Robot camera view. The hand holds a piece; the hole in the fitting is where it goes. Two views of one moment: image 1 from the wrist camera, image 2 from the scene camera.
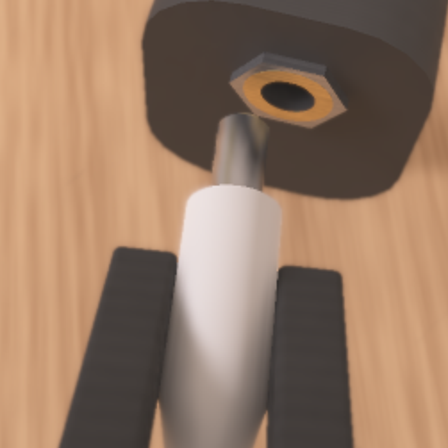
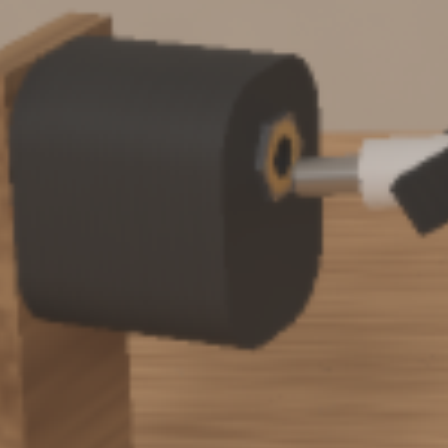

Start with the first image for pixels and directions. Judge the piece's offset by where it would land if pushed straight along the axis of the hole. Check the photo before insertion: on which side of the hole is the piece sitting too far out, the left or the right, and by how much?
The left, 3.9 mm

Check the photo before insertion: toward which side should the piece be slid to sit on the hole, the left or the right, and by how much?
The right, 3.9 mm

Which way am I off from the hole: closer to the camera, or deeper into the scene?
Deeper into the scene.

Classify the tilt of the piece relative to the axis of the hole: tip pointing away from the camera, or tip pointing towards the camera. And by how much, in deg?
away, 7 deg

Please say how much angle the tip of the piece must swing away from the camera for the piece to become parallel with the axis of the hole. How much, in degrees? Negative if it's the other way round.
-7

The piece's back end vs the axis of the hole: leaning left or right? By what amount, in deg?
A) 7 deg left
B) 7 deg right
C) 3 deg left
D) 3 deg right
B

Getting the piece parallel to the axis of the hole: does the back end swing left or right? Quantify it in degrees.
left, 7 deg

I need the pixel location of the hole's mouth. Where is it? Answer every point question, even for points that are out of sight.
(287,96)

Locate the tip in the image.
(244,122)

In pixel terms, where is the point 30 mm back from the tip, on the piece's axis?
(213,391)

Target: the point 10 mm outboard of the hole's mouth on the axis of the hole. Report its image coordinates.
(267,177)

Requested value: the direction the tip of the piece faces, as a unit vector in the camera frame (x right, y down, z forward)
[0.08, -0.81, 0.58]

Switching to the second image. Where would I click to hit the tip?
(294,177)

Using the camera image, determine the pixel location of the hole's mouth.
(282,156)

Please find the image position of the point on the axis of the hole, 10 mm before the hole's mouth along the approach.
(348,164)

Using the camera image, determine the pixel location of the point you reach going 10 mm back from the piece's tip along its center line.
(363,174)

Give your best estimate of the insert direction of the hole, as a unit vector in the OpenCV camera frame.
[-0.87, -0.10, 0.48]

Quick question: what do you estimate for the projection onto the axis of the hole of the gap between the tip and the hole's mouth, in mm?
3.6 mm

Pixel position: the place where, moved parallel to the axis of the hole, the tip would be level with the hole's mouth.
(271,175)

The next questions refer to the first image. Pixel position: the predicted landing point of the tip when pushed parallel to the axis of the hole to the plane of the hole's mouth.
(251,95)

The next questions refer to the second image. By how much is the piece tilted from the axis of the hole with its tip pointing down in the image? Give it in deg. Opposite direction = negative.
9

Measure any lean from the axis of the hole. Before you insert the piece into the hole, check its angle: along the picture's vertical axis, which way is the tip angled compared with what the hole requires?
Down

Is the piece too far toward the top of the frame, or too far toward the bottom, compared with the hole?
Too far toward the bottom
